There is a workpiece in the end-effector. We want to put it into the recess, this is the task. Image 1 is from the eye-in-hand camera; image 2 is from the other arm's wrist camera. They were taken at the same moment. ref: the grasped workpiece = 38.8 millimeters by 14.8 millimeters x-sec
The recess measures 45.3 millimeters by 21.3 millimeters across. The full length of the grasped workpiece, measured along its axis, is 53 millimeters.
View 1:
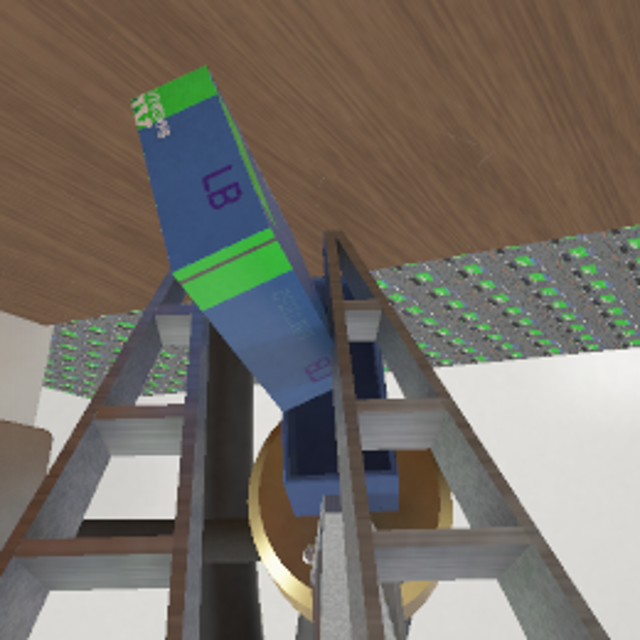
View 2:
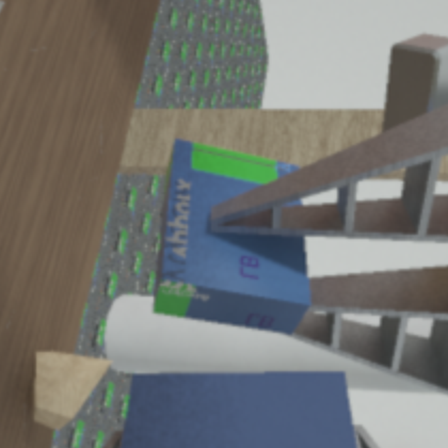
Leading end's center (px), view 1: [286, 309]
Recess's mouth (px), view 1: [331, 366]
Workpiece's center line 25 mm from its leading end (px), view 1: [247, 247]
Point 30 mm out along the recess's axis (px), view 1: [321, 302]
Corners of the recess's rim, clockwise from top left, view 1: [282, 283], [365, 276], [391, 470], [289, 476]
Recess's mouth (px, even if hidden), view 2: [239, 402]
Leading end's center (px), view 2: [230, 309]
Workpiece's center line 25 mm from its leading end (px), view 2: [231, 237]
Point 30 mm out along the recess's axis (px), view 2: [238, 314]
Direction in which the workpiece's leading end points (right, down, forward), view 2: [0.00, 0.82, -0.57]
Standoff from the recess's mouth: 24.4 mm
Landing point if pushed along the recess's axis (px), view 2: [229, 382]
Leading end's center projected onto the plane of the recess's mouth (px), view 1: [297, 360]

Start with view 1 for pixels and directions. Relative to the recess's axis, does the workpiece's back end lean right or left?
Left

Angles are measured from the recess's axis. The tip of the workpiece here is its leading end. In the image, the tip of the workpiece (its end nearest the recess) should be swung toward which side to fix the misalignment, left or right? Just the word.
left

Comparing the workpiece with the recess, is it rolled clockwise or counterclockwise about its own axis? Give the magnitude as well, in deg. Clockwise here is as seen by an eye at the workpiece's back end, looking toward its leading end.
17° counterclockwise

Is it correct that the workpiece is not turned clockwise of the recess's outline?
Yes

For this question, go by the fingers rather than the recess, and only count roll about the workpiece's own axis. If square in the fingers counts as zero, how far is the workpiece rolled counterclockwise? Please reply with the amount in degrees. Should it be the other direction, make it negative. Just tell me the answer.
+17

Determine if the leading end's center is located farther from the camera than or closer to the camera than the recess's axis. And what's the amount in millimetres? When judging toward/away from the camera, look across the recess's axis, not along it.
2.9 mm farther

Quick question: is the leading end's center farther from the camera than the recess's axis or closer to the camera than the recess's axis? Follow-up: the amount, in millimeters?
2.9 mm farther

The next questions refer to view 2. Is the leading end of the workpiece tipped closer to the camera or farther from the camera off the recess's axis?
Farther
